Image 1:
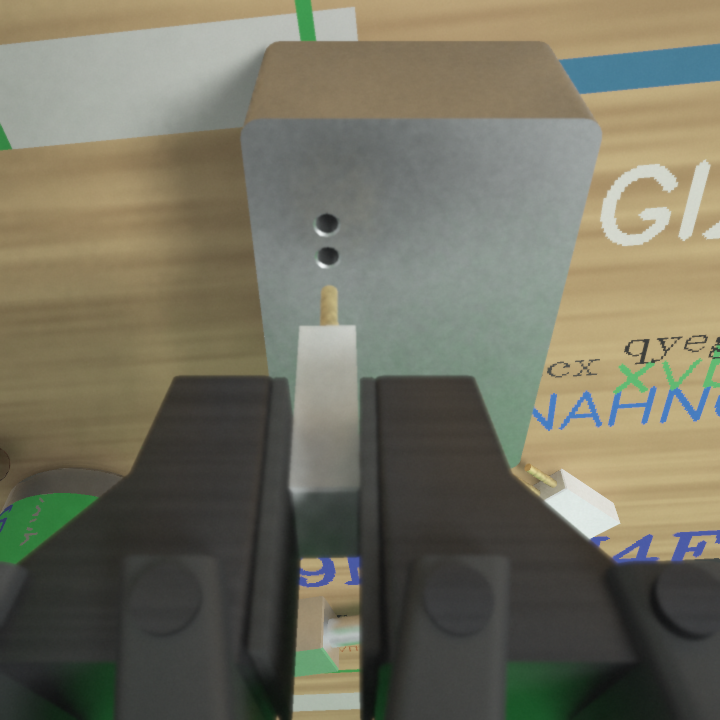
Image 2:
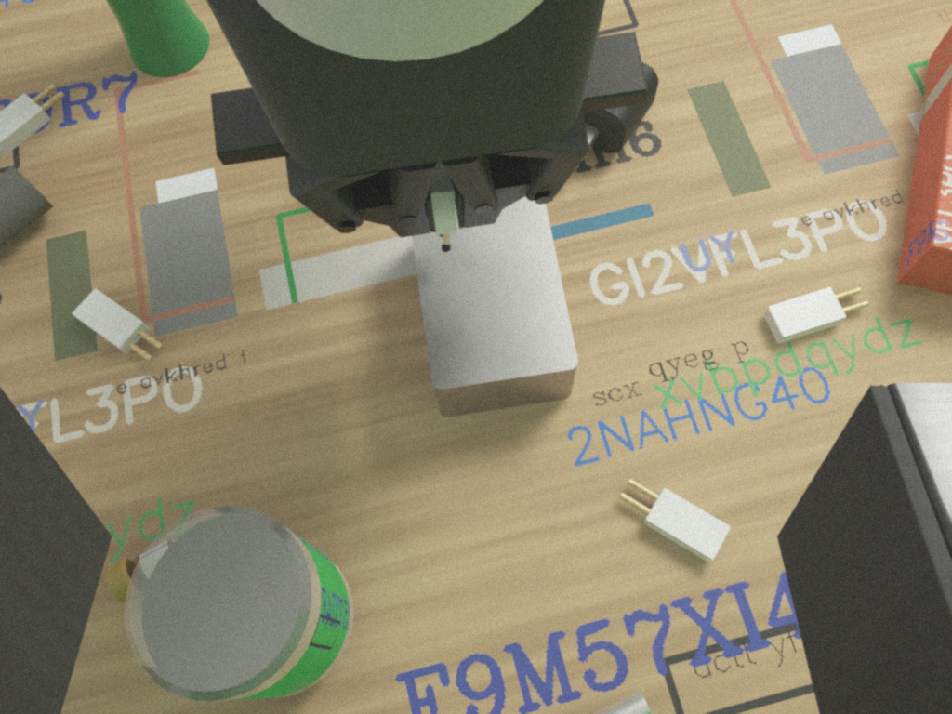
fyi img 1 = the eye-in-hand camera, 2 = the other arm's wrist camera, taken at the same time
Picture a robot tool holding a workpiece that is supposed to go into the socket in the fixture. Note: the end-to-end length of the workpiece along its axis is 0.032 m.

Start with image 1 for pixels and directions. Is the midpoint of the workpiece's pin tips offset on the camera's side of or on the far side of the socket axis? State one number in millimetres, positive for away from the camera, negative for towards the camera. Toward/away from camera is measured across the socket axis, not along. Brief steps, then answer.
Image 1: leading end at (329, 308), socket at (327, 241)
Image 2: leading end at (445, 234), socket at (444, 239)
Let g be the gap along the axis, d the offset away from image 1's camera, and s the offset to the right in image 1
s ≈ 0.8 mm
In image 1 it looks 8.2 mm out along the axis: 0.54 g + 0.84 d - 0.01 s = 8.2
In image 2 it looks 1.6 mm out along the axis: 0.49 g - 0.87 d - 0.06 s = 1.6
Solving: g = 9.7 mm, d = 3.6 mm
Answer: 3.6

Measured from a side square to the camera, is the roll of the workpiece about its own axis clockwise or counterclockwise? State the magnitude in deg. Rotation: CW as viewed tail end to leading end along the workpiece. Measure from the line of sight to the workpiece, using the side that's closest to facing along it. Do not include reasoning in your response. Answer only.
Counterclockwise, 2 degrees

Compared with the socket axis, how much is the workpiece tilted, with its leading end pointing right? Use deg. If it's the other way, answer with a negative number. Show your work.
Leading end at (329, 308)
30 mm back along its center line: (326, 510)
If it were straight, that would be at (320, 509)
The difference has a component of 6.7 px right
At about 10.81 px/mm, that's 6.7 / 10.81 = 0.6 mm
Its tail end leans asin(0.6 / 30) = 1° that way, so its leading end points left
Answer: -1

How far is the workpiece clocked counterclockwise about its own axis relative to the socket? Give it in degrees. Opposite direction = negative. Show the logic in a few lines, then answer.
Across its leading end, its midline runs from (322, 308) to (337, 308)
Matched to the socket, that would run from (322, 308) to (337, 308)
So it's rolled about 0°
Answer: 0
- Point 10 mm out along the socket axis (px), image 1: (324, 286)
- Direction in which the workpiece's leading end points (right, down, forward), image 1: [-0.02, -0.68, 0.74]
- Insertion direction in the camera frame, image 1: [0.00, -0.67, 0.74]
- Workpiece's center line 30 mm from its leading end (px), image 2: (440, 177)
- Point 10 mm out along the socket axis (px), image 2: (442, 223)
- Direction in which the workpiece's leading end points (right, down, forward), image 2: [0.02, 0.36, 0.93]
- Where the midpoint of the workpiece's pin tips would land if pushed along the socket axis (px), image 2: (447, 249)
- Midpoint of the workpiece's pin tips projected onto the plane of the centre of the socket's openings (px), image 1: (331, 263)

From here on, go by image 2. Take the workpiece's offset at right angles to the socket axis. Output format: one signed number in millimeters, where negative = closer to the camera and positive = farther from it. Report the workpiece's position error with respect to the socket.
-3.5

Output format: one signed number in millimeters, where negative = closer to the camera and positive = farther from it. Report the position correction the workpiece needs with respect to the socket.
3.5
